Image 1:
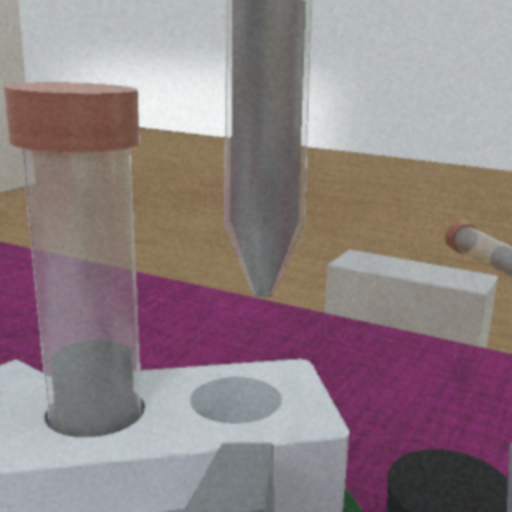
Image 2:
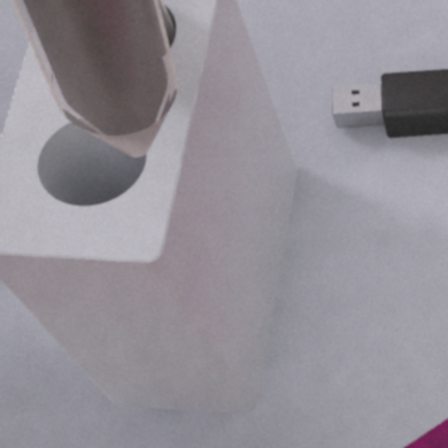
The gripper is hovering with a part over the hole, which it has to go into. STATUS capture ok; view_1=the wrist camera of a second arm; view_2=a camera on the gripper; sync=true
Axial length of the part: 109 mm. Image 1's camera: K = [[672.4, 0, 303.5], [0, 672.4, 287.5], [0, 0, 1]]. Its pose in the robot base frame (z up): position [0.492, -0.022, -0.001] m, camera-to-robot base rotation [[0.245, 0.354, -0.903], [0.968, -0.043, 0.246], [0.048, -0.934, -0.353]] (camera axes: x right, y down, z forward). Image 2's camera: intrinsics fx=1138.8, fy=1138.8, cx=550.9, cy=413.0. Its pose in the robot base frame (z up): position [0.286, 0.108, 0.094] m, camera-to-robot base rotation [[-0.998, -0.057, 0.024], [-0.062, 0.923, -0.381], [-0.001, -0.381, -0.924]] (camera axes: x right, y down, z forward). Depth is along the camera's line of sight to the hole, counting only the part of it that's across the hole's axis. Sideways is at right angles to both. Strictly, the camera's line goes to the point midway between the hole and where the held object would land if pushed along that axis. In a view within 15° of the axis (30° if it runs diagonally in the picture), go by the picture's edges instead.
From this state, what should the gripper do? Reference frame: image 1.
Tilt the part's upper end 8.7 degrees closer to the camera, pivoting on its lower end. Shift the part 5.1 mm left and 16.1 mm closer to the camera. Then guide it straight in.
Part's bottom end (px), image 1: (262, 295)
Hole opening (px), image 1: (236, 398)
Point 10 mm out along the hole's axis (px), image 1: (236, 354)
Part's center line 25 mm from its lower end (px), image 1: (265, 179)
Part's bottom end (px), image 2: (136, 145)
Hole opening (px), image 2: (92, 159)
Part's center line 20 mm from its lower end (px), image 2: (108, 64)
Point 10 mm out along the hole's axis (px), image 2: (69, 124)
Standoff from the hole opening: 16.5 mm
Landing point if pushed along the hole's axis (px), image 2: (168, 203)
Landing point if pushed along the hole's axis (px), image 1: (260, 362)
